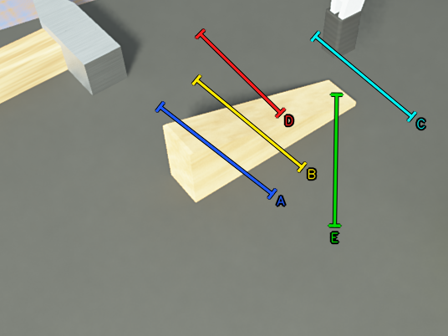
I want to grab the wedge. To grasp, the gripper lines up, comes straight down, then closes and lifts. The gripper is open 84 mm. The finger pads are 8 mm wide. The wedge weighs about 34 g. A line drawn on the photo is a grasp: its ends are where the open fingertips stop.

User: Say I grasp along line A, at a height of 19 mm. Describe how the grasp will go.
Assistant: It's held firmly, and lifts cleanly.
